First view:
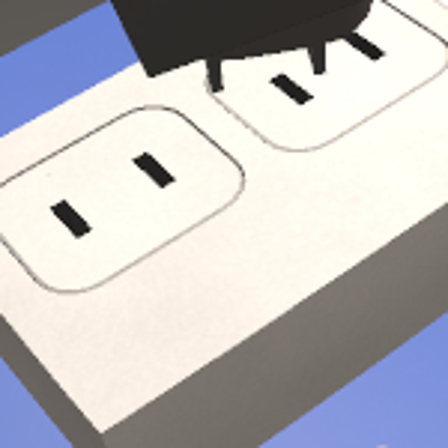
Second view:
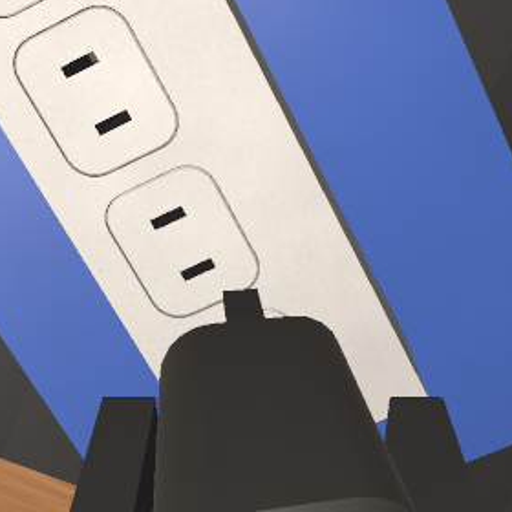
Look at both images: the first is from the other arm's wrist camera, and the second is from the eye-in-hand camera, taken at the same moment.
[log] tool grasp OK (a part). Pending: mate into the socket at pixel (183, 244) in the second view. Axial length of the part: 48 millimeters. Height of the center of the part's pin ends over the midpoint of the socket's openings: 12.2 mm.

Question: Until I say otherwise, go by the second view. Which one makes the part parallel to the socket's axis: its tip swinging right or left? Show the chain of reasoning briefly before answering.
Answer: Tip at (240, 324)
30 mm back along its center line: (266, 465)
If it were straight, that would be at (230, 477)
The difference has a component of 33.0 px right
At about 7.74 px/mm, that's 33.0 / 7.74 = 4.3 mm
Its rear end leans asin(4.3 / 30) = 8° that way, so its tip points left
So: right

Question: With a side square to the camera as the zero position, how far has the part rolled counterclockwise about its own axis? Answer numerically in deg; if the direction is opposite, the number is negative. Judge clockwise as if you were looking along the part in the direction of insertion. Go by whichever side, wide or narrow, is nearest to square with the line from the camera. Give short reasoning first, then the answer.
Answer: Across its tip, its midline runs from (223, 326) to (257, 322)
Square to the camera, that would run from (223, 328) to (257, 320)
So it's rolled about 9° clockwise
So: -9

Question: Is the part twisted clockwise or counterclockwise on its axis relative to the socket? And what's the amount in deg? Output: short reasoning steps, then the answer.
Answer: Across its tip, its midline runs from (223, 326) to (257, 322)
Matched to the socket, that would run from (225, 333) to (255, 316)
So it's rolled about 26° clockwise
So: 26° clockwise

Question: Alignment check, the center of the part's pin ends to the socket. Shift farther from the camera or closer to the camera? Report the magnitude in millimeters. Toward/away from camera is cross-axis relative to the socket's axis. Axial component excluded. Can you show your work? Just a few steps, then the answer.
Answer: The second view: tip at (240, 324), socket at (183, 244)
The first view: tip at (264, 66), socket at (328, 67)
Let g be the gap along the axis, d the offset away from the second view's camera, and s the offset to the right in the second view
s ≈ 13.3 mm
In the second view it looks 11.0 mm out along the axis: 0.5 g + 0.86 d - 0.1 s = 11.0
In the first view it looks 1.1 mm out along the axis: 0.77 g + 0.03 d - 0.64 s = 1.1
Solving: g = 12.2 mm, d = 7.2 mm
So: 7.2 mm closer

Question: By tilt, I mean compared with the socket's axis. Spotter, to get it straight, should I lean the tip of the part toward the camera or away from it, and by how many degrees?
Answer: Toward the camera, 4°

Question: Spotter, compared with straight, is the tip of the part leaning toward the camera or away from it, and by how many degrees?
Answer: Away from the camera, 4°
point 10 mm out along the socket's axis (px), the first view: (320, 9)
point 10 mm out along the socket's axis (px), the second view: (175, 271)
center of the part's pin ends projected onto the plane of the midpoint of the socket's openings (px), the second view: (242, 285)
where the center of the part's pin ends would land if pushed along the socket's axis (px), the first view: (277, 139)

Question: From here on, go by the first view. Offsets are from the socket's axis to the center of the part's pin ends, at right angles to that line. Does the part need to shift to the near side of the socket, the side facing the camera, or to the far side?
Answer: far

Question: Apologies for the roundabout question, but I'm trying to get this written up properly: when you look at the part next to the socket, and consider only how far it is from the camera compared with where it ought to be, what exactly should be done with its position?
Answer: Move it farther from the camera
